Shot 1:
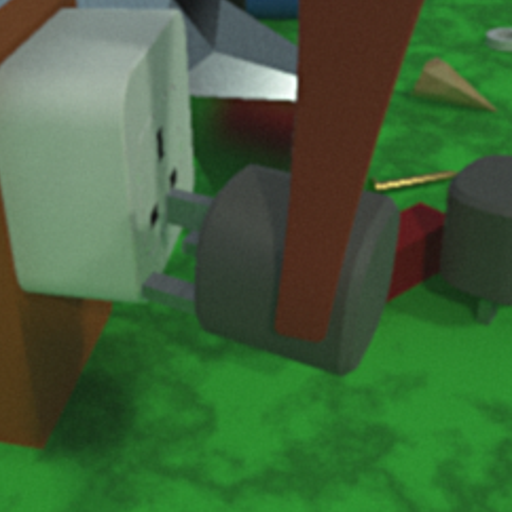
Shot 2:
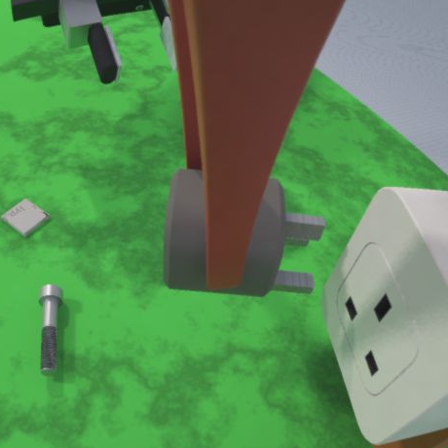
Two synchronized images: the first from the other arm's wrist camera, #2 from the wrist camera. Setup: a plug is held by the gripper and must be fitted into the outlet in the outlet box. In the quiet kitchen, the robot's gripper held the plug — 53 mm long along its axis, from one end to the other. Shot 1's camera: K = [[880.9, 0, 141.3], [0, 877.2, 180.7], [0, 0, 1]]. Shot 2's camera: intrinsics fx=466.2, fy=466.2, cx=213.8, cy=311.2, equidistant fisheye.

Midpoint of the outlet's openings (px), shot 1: (161, 168)
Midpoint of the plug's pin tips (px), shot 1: (167, 230)
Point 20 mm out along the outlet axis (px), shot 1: (231, 172)
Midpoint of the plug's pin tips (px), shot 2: (316, 243)
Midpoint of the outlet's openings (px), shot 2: (372, 320)
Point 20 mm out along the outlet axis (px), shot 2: (319, 325)
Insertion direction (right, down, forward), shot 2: [0.97, -0.07, 0.23]
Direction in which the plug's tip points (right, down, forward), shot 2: [0.99, 0.08, 0.06]
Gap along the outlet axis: 10.0 mm
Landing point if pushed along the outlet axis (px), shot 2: (341, 243)
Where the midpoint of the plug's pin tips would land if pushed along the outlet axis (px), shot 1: (129, 227)
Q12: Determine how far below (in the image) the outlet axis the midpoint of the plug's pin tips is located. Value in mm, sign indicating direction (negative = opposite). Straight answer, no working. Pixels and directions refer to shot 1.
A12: 16.5
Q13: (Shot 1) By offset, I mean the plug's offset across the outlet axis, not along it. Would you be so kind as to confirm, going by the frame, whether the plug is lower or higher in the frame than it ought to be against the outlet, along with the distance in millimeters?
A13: Lower, 16.5 mm
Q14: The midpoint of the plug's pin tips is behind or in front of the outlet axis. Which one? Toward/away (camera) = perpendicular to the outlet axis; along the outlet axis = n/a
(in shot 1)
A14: In front
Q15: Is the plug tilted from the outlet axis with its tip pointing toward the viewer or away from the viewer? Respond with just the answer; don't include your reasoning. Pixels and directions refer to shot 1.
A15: Away
